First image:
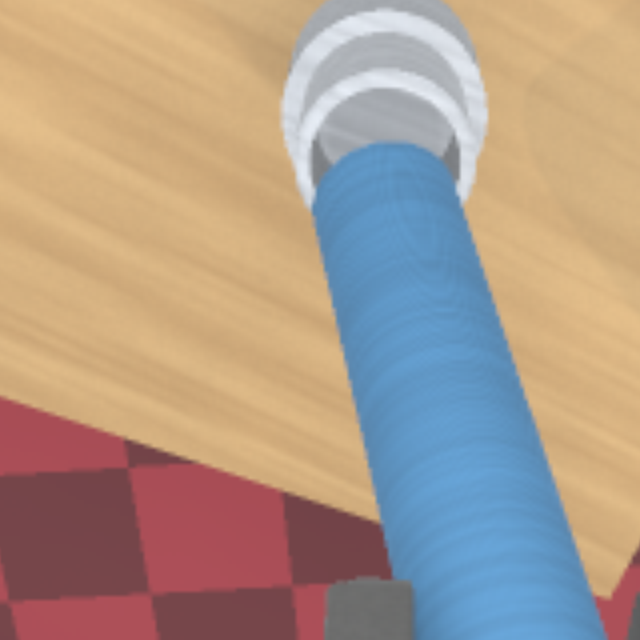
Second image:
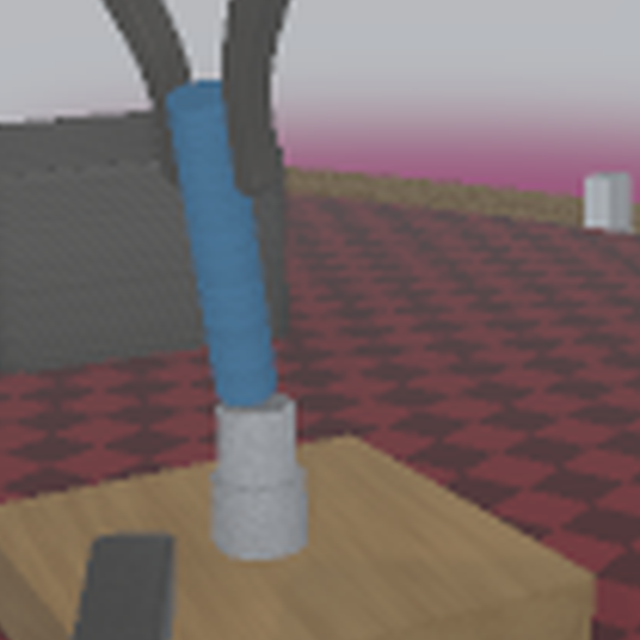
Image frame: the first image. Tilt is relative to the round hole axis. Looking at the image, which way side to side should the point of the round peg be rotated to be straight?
Right

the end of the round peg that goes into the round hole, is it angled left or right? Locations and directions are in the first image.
left

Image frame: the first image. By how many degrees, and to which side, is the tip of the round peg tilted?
9° to the left

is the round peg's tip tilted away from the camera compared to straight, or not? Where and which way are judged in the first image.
no

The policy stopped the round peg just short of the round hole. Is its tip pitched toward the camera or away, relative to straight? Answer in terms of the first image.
Its tip is pitched toward the camera.

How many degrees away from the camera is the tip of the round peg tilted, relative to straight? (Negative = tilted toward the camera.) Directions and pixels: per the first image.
-18°

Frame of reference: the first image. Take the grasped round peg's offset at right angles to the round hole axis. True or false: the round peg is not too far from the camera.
False

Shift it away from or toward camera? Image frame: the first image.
Toward
